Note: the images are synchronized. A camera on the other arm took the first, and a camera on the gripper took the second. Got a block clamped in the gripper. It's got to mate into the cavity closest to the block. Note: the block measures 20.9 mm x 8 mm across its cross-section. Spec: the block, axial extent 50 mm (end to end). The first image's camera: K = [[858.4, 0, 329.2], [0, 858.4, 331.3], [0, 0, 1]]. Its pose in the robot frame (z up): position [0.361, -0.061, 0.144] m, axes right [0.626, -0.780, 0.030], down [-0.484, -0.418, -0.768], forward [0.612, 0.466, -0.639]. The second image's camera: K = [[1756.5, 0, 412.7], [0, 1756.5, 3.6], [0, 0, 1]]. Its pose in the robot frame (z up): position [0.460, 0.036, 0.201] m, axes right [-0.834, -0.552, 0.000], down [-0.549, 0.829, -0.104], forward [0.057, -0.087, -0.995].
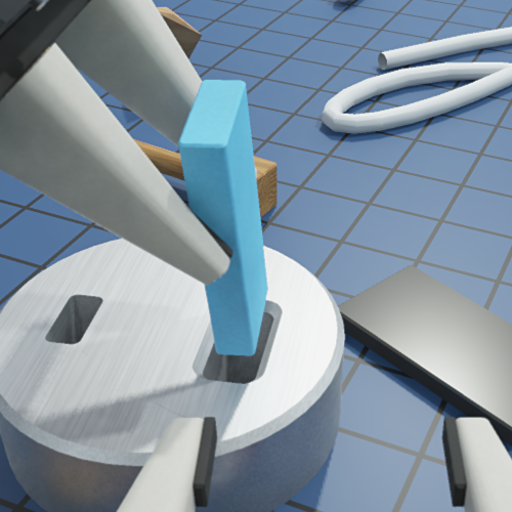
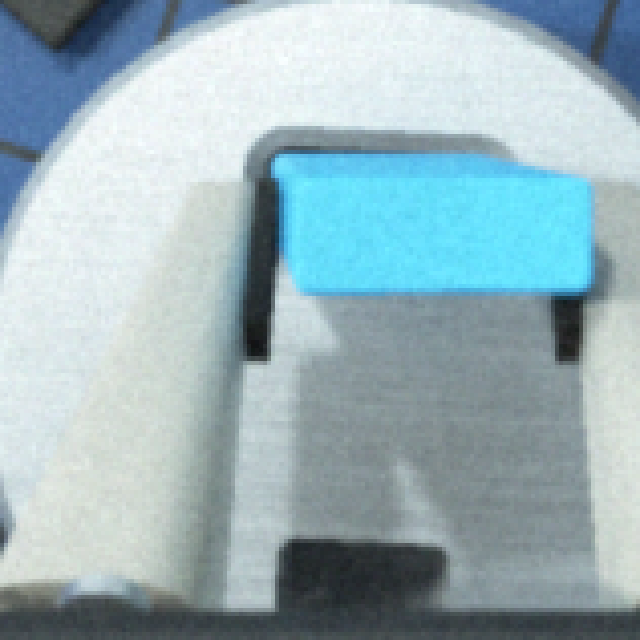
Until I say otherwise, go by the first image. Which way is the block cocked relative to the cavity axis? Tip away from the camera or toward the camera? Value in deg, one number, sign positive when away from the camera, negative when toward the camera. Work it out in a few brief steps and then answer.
If it were straight, the block would be seen about 51° from end-on
It's seen about 46° from end-on
Its tail end leans 51 - 46 = 5° toward the camera, so its tip points away from the camera
=> 5
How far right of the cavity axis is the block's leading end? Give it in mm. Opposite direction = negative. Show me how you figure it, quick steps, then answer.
Tip at [243, 320], cavity at [239, 337]
Gap along the axis ≈ 4.9 mm
Pushed straight in, it lands at [244, 338]
Its miss has a component of 4.8 px right
Scale that way ≈ 4.69 px/mm
Offset = 4.8 / 4.69 = 1.0 mm
=> 1.0
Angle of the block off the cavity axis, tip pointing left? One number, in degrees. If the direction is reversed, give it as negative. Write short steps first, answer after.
Tip at [243, 320]
50 mm back along its center line: [213, 110]
If it were straight, that would be at [233, 96]
The difference has a component of 20.9 px left
At about 5.88 px/mm, that's 20.9 / 5.88 = 3.6 mm
Its tail end leans asin(3.6 / 50) = 4° that way, so its tip points right
=> -4
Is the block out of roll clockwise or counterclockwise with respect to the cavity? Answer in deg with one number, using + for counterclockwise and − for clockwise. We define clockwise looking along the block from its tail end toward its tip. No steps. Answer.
3
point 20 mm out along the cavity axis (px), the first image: [235, 260]
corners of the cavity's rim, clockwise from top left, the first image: [226, 300], [275, 306], [253, 378], [199, 371]
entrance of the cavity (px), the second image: [381, 206]
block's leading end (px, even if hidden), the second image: [381, 195]
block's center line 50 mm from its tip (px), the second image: [445, 236]
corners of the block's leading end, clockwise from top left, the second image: [278, 158], [483, 158], [483, 232], [277, 233]
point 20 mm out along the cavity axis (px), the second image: [377, 208]
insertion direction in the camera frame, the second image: [0.00, 0.10, 0.99]
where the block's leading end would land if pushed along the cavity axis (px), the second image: [382, 195]
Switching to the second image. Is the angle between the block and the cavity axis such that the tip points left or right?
left
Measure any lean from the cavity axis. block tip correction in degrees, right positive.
6
